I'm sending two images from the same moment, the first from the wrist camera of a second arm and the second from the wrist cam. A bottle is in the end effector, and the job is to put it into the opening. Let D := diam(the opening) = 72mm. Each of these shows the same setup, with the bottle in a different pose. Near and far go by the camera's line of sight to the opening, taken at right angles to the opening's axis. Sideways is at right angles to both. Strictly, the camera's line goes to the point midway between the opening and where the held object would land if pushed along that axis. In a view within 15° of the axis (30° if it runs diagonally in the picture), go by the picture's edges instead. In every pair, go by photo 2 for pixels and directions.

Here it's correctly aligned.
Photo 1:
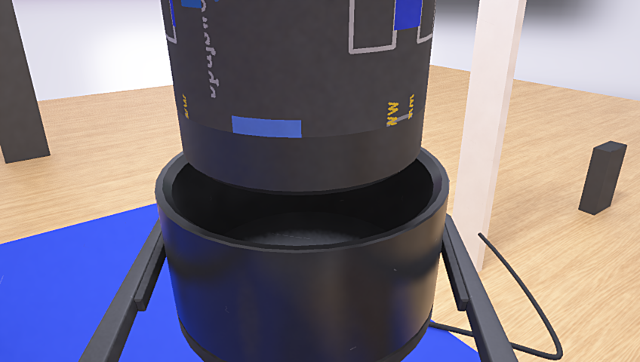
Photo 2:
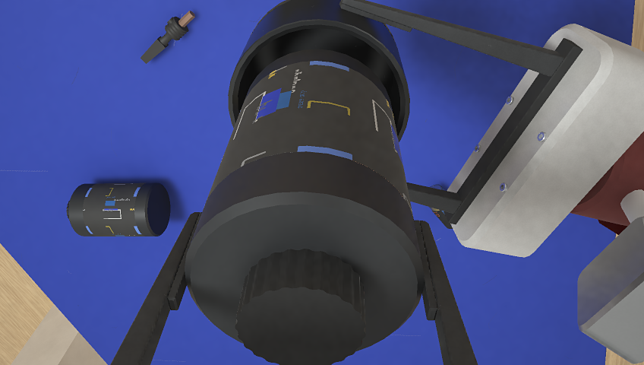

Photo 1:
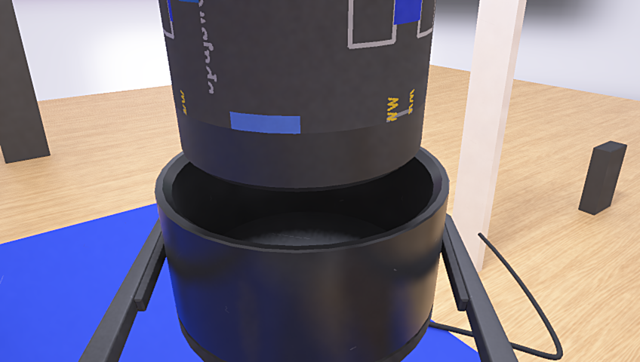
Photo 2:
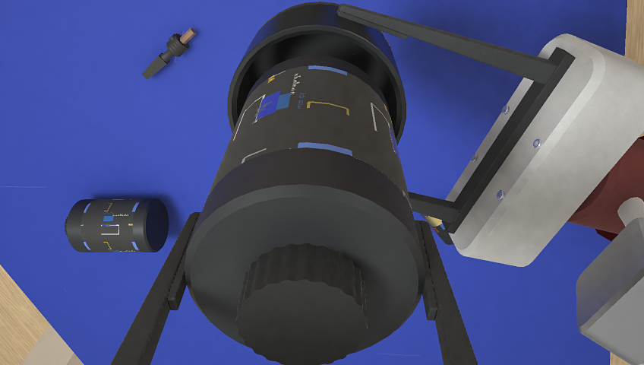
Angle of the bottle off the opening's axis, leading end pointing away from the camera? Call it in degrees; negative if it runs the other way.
0

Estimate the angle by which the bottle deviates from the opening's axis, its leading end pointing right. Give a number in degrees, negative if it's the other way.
-1
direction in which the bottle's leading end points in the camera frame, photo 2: [0.02, -0.55, 0.83]

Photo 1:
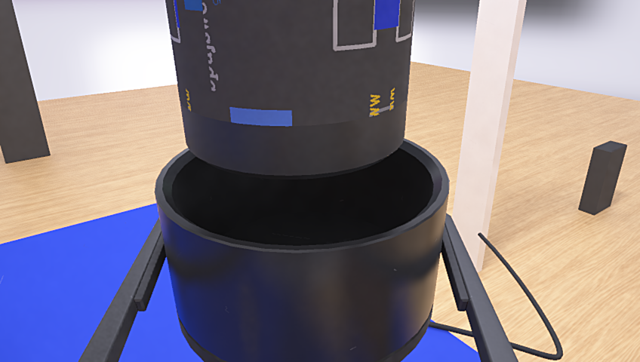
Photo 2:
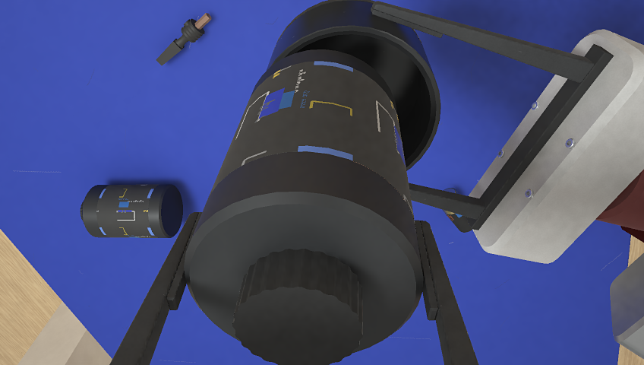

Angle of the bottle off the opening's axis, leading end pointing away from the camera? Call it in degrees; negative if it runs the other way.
0

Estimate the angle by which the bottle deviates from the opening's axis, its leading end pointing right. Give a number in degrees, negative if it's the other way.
1
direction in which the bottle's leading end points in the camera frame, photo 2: [0.05, -0.59, 0.81]

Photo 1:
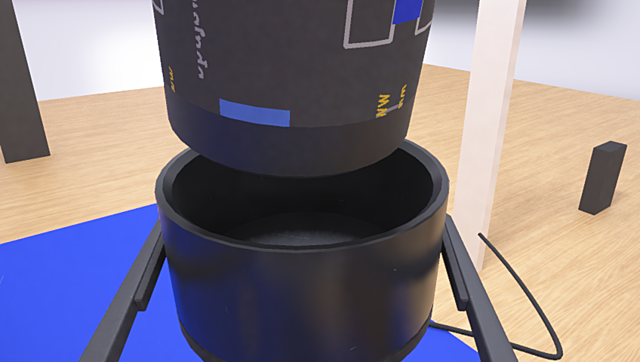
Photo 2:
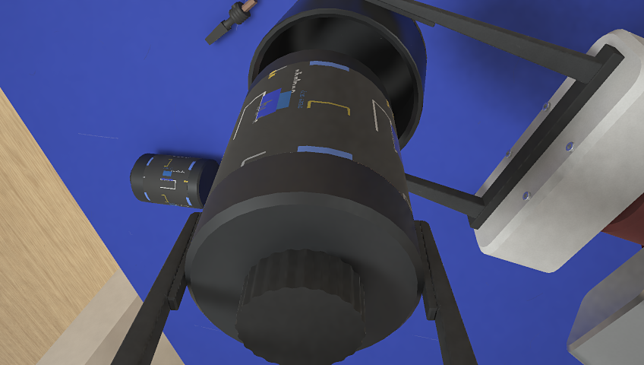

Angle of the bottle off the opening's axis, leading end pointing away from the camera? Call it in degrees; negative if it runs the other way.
5

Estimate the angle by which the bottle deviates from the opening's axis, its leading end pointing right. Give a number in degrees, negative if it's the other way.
-10
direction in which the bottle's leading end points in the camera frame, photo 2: [0.03, -0.59, 0.81]
